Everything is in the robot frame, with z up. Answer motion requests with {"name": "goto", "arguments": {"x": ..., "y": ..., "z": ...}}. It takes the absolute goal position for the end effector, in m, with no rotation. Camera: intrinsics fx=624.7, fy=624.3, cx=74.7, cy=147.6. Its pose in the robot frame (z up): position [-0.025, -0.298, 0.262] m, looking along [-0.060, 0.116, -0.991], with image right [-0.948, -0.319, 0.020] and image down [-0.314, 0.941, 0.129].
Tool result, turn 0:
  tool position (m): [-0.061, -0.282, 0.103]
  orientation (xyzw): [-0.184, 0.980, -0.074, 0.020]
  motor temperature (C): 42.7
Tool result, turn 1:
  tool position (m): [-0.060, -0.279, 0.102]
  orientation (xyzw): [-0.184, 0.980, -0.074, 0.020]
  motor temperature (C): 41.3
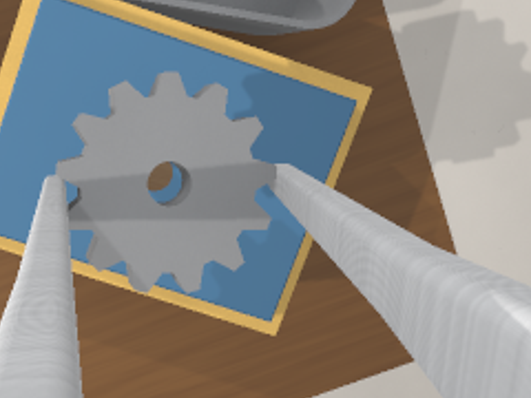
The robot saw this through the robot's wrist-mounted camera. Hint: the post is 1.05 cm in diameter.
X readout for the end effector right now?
-0.060 m
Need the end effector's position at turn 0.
[-0.061, -0.282, 0.103]
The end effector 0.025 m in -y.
{"name": "goto", "arguments": {"x": -0.060, "y": -0.304, "z": 0.102}}
